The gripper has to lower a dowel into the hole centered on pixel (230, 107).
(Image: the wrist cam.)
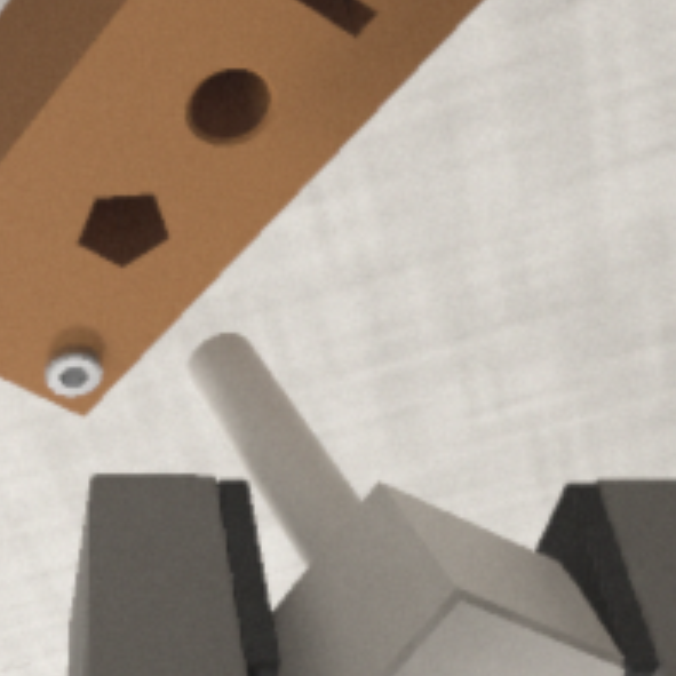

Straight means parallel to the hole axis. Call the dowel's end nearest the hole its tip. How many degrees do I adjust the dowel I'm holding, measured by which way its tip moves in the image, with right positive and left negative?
14.1°
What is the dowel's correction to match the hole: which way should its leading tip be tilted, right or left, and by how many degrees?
Right, 14.1 degrees
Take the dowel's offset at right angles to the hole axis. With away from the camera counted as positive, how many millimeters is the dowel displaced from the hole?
8.9 mm
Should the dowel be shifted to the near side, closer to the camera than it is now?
Yes
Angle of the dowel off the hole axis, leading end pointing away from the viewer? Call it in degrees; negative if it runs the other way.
7.5
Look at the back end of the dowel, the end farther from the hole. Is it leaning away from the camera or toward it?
Toward it
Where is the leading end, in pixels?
(219, 361)
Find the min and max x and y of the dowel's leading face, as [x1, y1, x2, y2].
[185, 330, 253, 392]
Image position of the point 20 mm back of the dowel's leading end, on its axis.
(304, 490)
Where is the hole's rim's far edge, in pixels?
(236, 140)
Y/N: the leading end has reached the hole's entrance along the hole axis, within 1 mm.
No
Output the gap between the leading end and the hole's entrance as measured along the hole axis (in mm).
23.2
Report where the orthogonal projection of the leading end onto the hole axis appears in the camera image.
(265, 270)
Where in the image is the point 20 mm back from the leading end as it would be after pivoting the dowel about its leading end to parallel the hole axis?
(248, 531)
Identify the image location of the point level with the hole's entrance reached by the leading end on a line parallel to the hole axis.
(190, 197)
